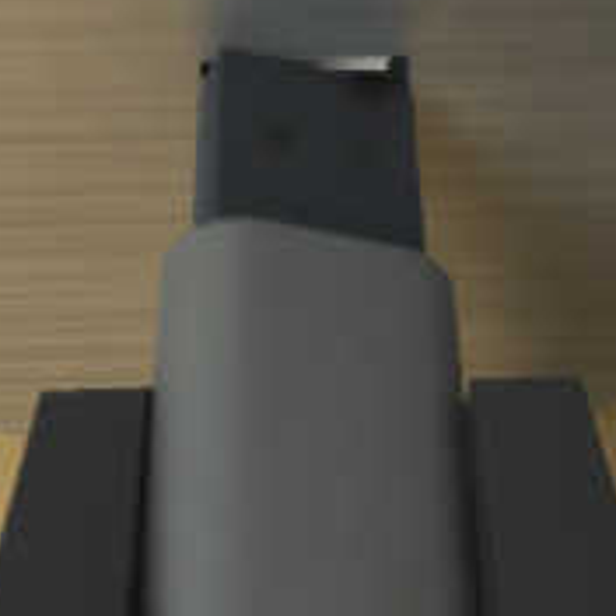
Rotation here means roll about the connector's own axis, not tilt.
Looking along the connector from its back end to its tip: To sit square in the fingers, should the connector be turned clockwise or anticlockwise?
Anticlockwise

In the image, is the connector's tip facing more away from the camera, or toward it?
Away
